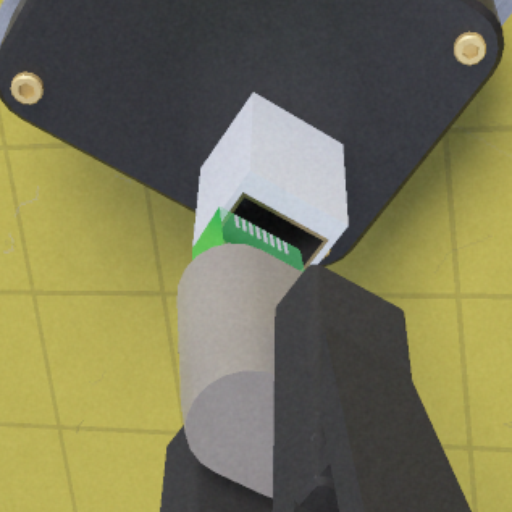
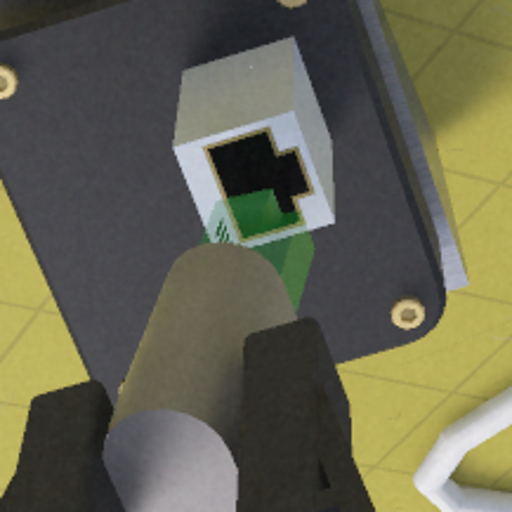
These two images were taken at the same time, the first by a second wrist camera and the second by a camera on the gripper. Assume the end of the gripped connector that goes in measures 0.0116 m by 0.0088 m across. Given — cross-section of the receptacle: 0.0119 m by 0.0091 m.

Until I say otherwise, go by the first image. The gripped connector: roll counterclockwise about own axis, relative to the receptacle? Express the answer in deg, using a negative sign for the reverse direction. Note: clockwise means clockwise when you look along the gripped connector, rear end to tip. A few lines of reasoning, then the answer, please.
Across its tip, its midline runs from [205, 226] to [285, 269]
Matched to the receptacle, that would run from [205, 226] to [285, 269]
So it's rolled about 0°
=> 0
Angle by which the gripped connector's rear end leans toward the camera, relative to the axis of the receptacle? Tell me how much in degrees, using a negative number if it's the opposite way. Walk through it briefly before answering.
If it were straight, the gripped connector would be seen about 33° from end-on
It's seen about 25° from end-on
Its rear end leans 33 - 25 = 8° toward the camera, so its tip points away from the camera
=> 8
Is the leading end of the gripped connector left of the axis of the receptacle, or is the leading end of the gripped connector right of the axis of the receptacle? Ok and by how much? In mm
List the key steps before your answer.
Tip at [246, 248], receptacle at [269, 238]
Gap along the axis ≈ 5.8 mm
Pushed straight in, it lands at [247, 223]
Its miss has a component of 23.2 px left
Scale that way ≈ 7.85 px/mm
Offset = 23.2 / 7.85 = 3.0 mm
=> 3.0 mm left
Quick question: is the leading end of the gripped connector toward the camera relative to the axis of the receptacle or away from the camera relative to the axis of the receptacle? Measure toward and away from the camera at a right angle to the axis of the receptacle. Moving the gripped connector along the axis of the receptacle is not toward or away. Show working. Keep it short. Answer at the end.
The first image: tip at [246, 248], receptacle at [269, 238]
The second image: tip at [261, 237], receptacle at [254, 185]
Let g be the gap along the axis, d the offset away from the first image's camera, and s the offset to the right in the first image
s ≈ -2.9 mm
In the first image it looks 1.3 mm out along the axis: 0.54 g + 0.84 d + 0.01 s = 1.3
In the second image it looks 5.7 mm out along the axis: 0.45 g - 0.7 d - 0.55 s = 5.7
Solving: g = 5.8 mm, d = -2.1 mm
=> Toward
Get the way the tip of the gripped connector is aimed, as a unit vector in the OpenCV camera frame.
[-0.11, -0.49, 0.86]
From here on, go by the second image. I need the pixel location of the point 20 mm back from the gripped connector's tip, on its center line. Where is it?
[227, 340]
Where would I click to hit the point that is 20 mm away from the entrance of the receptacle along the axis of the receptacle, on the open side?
[250, 273]
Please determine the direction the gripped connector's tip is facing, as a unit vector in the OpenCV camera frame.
[0.16, -0.48, 0.86]
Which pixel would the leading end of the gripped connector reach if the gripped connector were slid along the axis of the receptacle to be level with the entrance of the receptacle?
[262, 213]
